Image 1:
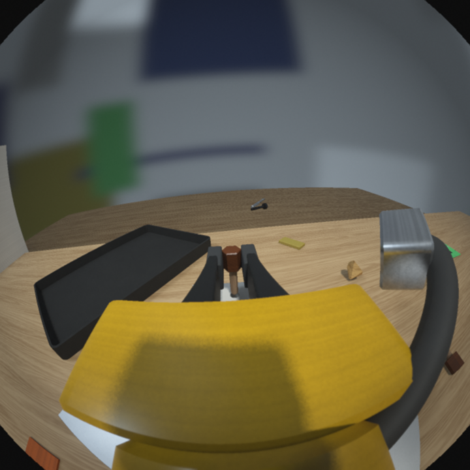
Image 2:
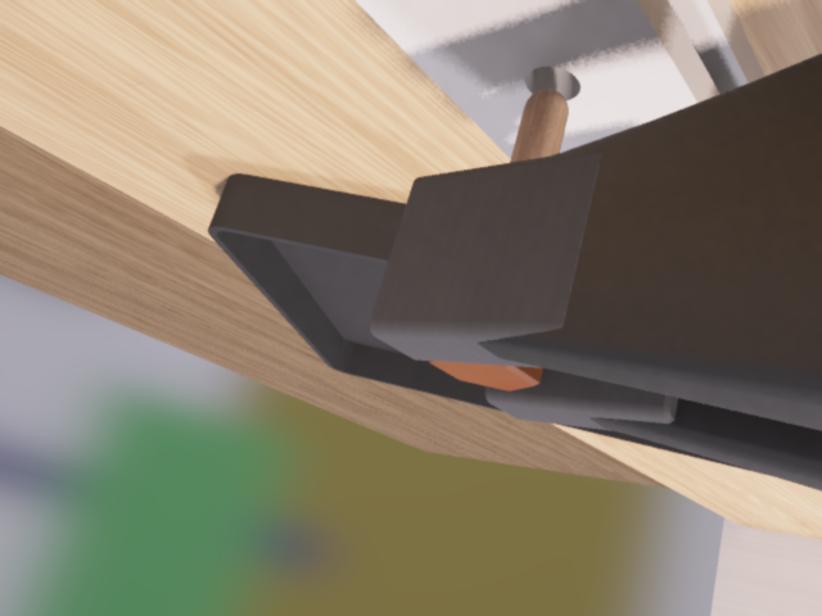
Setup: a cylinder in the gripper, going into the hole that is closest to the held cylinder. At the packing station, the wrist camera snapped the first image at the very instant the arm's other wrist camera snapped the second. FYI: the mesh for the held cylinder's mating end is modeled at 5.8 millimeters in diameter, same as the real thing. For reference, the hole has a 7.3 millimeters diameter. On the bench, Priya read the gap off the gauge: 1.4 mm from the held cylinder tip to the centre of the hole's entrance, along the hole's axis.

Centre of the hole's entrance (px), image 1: (234,294)
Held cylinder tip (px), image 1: (234,293)
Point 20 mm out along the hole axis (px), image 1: (233,273)
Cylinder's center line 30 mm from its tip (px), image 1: (232,260)
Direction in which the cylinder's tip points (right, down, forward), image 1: [0.05, 0.91, 0.40]
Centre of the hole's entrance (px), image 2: (552,84)
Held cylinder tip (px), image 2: (550,93)
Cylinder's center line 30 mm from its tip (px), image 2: (497,306)
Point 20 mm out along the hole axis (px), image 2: (518,220)
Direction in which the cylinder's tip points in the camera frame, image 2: [0.26, -0.92, 0.29]
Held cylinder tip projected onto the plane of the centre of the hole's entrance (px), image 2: (552,84)
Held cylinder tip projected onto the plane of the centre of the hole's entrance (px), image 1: (234,294)

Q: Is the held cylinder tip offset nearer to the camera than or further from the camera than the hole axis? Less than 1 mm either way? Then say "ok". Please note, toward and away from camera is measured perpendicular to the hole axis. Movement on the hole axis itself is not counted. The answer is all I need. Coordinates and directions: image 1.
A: ok

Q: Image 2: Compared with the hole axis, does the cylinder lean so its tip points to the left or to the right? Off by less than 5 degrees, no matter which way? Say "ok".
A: ok

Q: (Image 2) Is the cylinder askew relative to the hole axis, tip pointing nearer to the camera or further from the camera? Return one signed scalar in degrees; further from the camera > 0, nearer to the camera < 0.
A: 0
